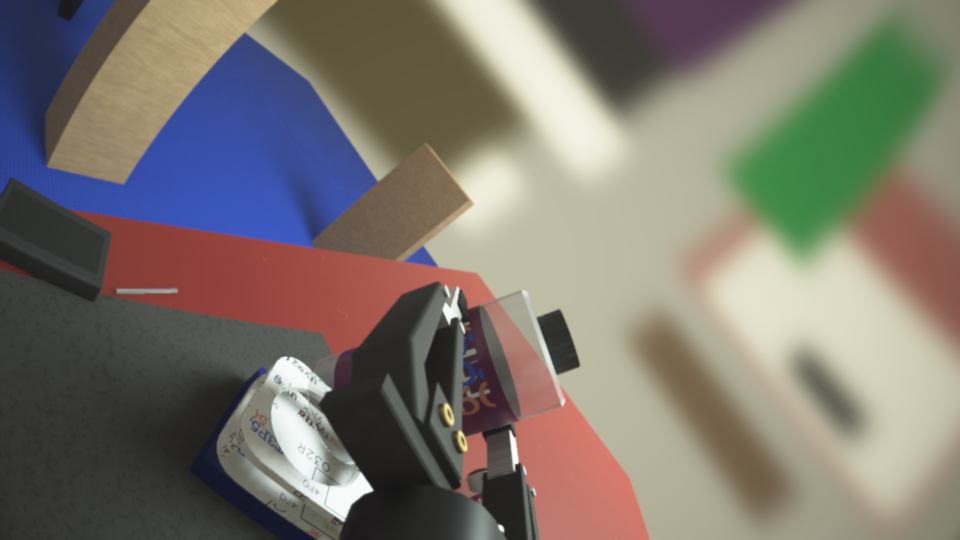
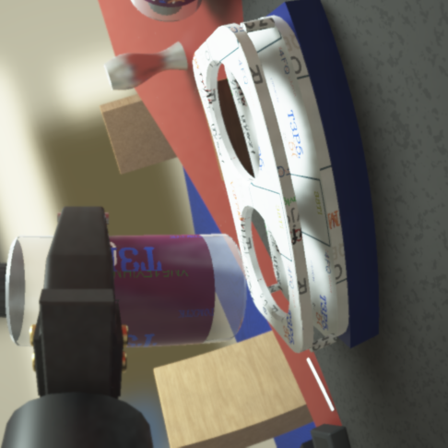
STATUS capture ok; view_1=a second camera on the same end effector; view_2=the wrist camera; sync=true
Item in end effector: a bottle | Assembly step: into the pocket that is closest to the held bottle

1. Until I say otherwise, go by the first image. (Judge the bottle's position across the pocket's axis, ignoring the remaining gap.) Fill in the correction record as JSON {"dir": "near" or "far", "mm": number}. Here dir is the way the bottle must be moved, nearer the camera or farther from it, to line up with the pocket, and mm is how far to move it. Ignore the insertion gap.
{"dir": "far", "mm": 5}
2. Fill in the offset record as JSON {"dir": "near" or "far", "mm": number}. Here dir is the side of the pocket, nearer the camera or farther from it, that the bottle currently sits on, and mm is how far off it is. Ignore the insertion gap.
{"dir": "near", "mm": 5}
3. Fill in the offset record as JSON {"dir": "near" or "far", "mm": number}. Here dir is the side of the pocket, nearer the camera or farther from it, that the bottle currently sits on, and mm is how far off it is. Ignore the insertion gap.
{"dir": "near", "mm": 5}
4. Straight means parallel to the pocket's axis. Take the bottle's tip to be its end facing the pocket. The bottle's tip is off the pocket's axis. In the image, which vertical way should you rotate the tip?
Down
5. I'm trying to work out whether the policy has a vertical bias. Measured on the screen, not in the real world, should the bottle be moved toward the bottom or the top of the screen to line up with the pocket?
Bottom
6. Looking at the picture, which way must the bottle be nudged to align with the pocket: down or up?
Down
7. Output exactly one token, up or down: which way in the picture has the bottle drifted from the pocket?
up
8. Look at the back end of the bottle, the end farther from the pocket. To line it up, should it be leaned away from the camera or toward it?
Toward it
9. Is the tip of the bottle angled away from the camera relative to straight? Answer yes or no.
no
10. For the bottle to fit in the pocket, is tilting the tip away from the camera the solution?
Yes
